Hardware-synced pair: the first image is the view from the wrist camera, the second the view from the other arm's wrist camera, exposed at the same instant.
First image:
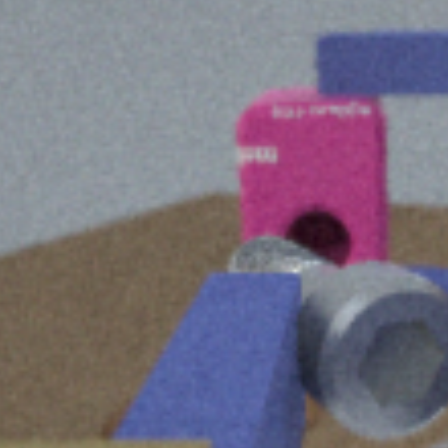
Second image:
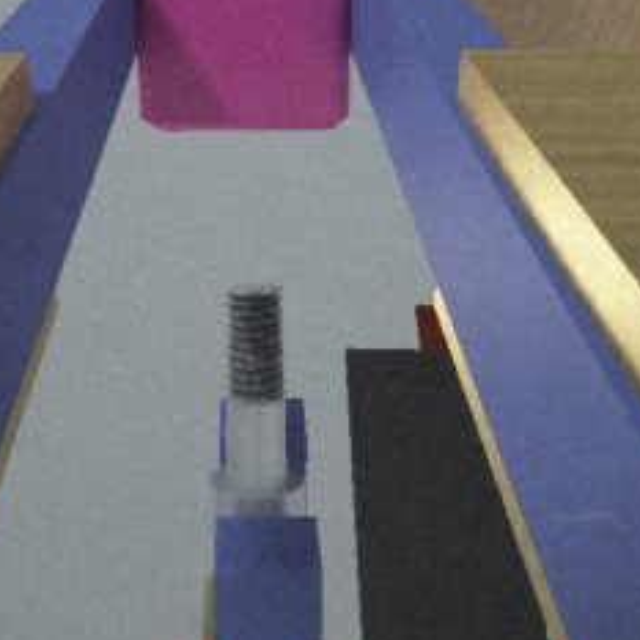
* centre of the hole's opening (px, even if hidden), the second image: (280, 109)
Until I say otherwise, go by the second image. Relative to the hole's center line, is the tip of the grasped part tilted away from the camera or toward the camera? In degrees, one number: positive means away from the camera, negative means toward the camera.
+25
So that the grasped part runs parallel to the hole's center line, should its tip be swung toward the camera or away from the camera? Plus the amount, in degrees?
toward, 25 deg
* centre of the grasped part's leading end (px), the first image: (265, 274)
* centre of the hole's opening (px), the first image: (317, 246)
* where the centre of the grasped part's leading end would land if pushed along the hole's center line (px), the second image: (253, 100)
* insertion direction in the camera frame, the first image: [0.01, -0.37, 0.93]
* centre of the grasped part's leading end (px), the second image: (254, 286)
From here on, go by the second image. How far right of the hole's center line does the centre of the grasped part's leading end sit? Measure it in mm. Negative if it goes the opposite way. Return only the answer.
-5.3
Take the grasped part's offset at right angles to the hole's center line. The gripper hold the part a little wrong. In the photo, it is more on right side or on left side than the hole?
Left side
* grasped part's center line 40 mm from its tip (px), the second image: (257, 505)
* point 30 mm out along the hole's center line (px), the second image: (280, 255)
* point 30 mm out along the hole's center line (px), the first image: (307, 289)
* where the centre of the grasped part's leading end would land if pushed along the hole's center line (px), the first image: (286, 219)
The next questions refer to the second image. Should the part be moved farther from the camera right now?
No
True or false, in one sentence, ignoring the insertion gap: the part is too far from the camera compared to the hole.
True, it is too far from the camera.
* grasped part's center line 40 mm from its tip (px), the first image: (383, 351)
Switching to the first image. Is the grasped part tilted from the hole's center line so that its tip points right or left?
left
